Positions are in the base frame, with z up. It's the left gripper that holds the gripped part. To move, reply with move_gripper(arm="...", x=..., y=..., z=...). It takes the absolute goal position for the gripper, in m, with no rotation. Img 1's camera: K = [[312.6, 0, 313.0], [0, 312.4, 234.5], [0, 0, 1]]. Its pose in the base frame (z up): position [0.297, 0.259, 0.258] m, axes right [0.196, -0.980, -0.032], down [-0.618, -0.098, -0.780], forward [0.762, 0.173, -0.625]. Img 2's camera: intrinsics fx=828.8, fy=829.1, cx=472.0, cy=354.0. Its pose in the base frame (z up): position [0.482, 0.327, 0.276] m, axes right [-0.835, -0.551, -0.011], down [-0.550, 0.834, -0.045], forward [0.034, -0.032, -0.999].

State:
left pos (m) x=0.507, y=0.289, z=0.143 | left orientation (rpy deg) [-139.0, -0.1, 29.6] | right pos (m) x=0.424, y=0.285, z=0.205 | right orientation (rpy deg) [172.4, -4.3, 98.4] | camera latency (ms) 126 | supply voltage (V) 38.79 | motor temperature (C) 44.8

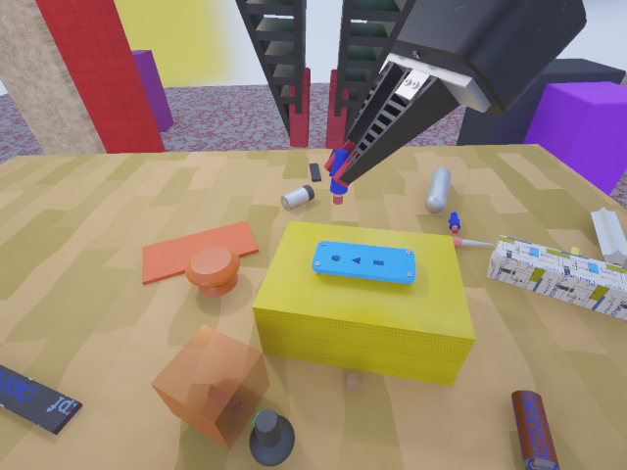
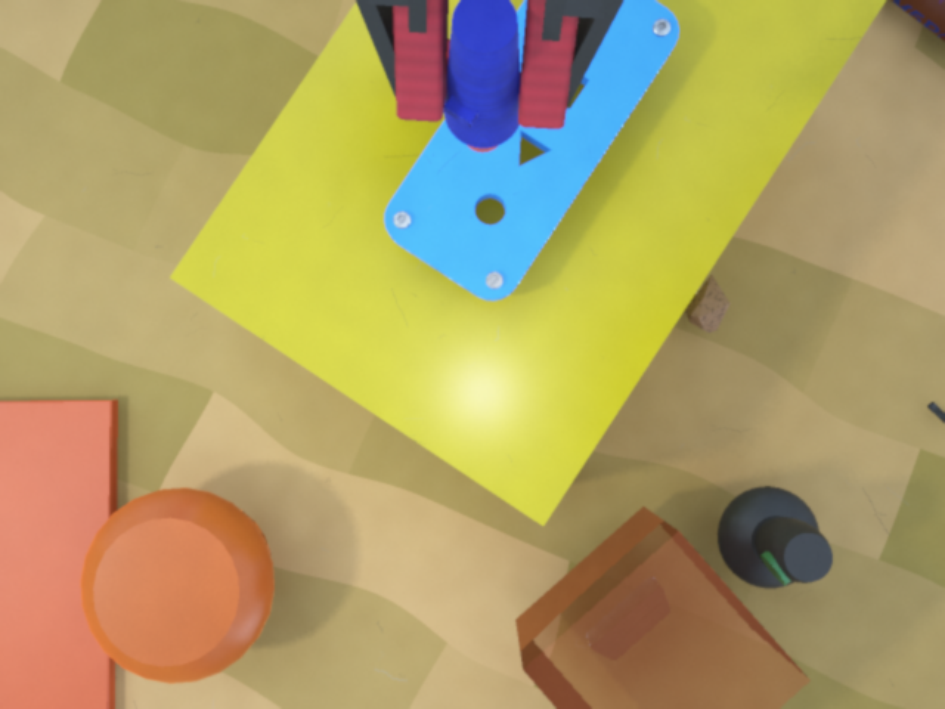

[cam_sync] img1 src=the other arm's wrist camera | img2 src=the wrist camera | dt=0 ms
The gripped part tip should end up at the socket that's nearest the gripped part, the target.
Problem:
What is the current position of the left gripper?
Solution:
x=0.507, y=0.289, z=0.143
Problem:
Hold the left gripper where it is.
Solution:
move_gripper(arm="left", x=0.507, y=0.289, z=0.143)
